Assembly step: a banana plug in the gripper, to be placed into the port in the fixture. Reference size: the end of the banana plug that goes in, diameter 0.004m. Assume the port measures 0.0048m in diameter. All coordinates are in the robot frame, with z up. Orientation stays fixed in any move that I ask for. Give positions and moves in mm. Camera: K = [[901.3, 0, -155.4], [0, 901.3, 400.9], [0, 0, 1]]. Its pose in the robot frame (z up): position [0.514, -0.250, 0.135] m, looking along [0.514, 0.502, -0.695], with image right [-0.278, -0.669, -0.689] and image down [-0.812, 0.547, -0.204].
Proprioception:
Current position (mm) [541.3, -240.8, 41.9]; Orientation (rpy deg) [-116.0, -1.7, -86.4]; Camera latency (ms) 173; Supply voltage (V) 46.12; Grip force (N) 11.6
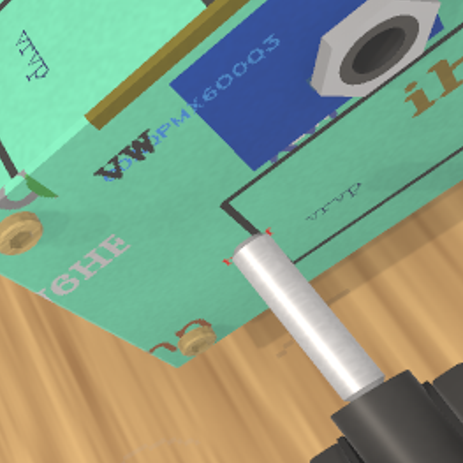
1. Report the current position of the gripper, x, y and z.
[541.3, -240.8, 41.9]

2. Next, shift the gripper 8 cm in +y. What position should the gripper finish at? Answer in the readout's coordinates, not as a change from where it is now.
[541.3, -160.8, 41.9]

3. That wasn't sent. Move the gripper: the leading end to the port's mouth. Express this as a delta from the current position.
[6.9, -18.1, 2.3]
